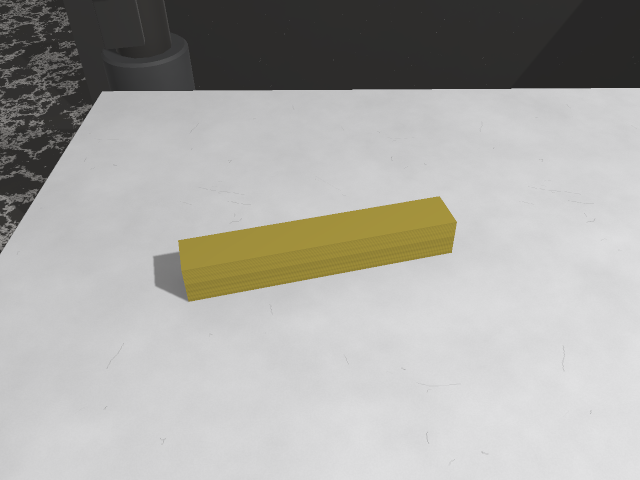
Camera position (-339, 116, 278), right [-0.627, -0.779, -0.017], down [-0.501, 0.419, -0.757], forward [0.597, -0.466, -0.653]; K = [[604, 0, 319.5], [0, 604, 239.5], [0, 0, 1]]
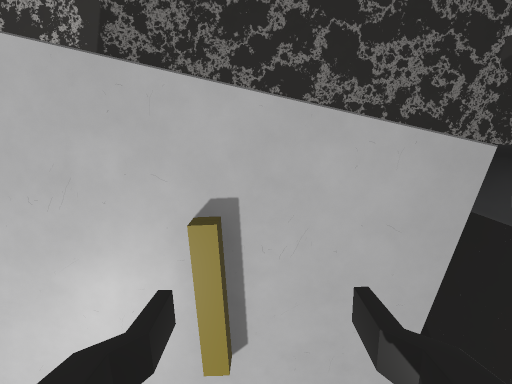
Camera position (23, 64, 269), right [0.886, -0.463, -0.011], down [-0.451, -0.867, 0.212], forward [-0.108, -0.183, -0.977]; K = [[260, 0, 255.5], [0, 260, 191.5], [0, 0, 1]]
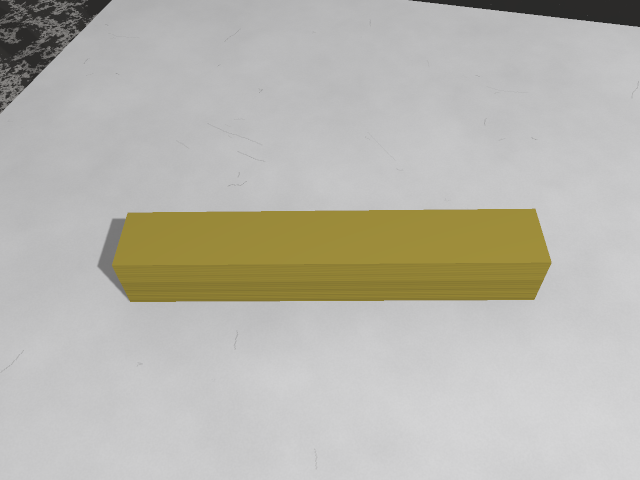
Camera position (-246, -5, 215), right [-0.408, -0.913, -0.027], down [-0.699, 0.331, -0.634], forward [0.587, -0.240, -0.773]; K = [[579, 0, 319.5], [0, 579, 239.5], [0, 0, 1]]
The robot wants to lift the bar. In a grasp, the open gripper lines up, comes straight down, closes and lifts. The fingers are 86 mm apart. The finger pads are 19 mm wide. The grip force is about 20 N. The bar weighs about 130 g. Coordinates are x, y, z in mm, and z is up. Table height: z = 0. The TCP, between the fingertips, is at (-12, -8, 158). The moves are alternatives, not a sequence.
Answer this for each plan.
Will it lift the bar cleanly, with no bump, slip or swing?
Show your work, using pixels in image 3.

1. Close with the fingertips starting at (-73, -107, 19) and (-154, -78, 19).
Open fingertips: (378, 175) and (408, 331)
Their height above the table: 19 mm
Way in: clear.
The fingers overlap it by 8 mm from their tips.
They meet a corner or a slope.
That's too steep for friction to hold.
Answer: No.

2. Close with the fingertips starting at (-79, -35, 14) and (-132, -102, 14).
Open fingertips: (240, 242) and (432, 276)
Their height above the table: 14 mm
Way in: a finger hits the bar at (228, 240).
Answer: No.

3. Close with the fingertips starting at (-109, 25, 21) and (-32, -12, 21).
Open fingertips: (116, 336) and (161, 178)
Their height above the table: 21 mm
Way in: clear.
The fingers overlap it by 6 mm from their tips.
Width at the pads: 29 mm
Once gripped, the pads press on it head-on.
Weight: about 130 g
Center of mass: (329, 256), 82 mm horizontally from the middle of where it's gripped
The pads can hold that.
Answer: Yes.

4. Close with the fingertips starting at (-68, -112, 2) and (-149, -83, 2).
Open fingertips: (380, 190) and (409, 339)
Their height above the table: 2 mm
Way in: clear.
The fingers overlap it by 25 mm from their tips.
Width at the pads: 29 mm
Once gripped, the pads press on it head-on.
Weight: about 130 g
Center of mass: (329, 256), 29 mm horizontally from the middle of where it's gripped
The pads can hold that.
Answer: Yes.

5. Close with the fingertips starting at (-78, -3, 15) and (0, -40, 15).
Open fingertips: (170, 261) and (202, 132)
Their height above the table: 15 mm
Way in: a finger hits the bar at (186, 246).
Answer: No.

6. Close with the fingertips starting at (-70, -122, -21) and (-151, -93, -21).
Open fingertips: (396, 217) and (426, 361)
Their height above the table: -21 mm
Way in: a finger hits the table at (457, 351).
Answer: No.

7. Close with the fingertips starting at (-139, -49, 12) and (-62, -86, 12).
Open fingertips: (323, 339) and (329, 184)
Their height above the table: 12 mm
Way in: clear.
The fingers overlap it by 15 mm from their tips.
Width at the pads: 28 mm
Once gripped, the pads press on it head-on.
Weight: about 130 g
Center of mass: (329, 256), 2 mm horizontally from the middle of where it's gripped
The pads can hold that.
Answer: Yes.

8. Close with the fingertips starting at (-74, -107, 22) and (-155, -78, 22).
Open fingertips: (380, 173) and (411, 330)
Their height above the table: 22 mm
Way in: clear.
The fingers overlap it by 5 mm from their tips.
They meet a corner or a slope.
That's too steep for friction to hold.
Answer: No.
